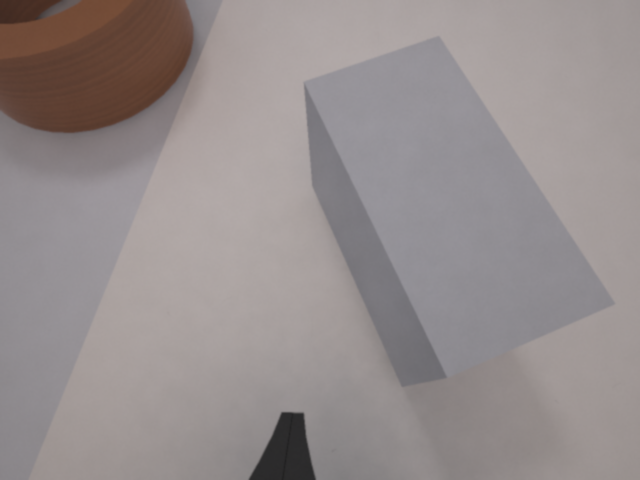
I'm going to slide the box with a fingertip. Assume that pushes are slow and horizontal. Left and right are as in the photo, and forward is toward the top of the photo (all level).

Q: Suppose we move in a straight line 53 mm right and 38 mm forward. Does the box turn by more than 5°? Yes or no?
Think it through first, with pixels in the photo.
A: The push goes from [293, 422] to [469, 285].
In the photo, it goes mostly right.
The center of mass is at [418, 227]. Projected to the push's height, it's at [425, 213].
The push's line passes below the center of mass.
Pushing right, below the center of mass, turns it counterclockwise.
Answer: Yes

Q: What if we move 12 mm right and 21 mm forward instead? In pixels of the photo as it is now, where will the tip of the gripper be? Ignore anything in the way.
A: [336, 344]

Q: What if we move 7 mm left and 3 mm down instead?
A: [268, 421]
